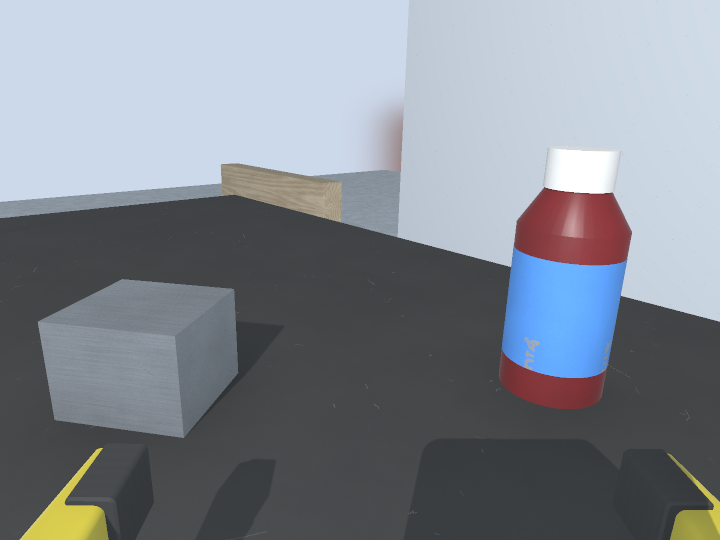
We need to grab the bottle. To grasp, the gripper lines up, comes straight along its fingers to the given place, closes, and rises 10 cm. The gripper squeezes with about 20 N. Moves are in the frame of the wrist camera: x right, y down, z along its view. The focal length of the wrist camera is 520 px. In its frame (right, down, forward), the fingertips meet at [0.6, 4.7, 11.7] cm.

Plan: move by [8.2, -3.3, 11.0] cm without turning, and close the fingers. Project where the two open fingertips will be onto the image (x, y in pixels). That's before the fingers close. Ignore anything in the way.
[440, 299] and [678, 303]

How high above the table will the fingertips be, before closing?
4.3 cm

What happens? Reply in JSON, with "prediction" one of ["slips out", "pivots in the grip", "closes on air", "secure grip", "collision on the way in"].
{"prediction": "secure grip"}
